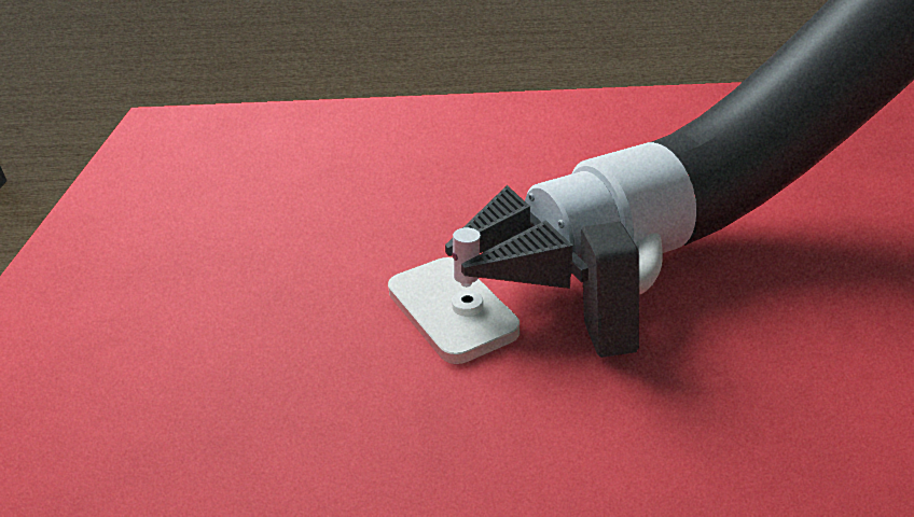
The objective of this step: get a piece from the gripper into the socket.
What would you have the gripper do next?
It's lined up and straight, so guide it straight in.
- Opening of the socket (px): [467, 299]
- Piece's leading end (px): [466, 284]
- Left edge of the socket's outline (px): [460, 299]
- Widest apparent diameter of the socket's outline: 13 px
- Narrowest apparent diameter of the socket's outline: 8 px
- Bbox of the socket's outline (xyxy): [460, 295, 473, 303]
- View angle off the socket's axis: 51°
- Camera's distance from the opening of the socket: 45.1 cm
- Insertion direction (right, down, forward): [0.03, 0.80, 0.59]
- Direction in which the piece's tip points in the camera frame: [0.00, 0.82, 0.57]
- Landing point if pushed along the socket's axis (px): [466, 299]
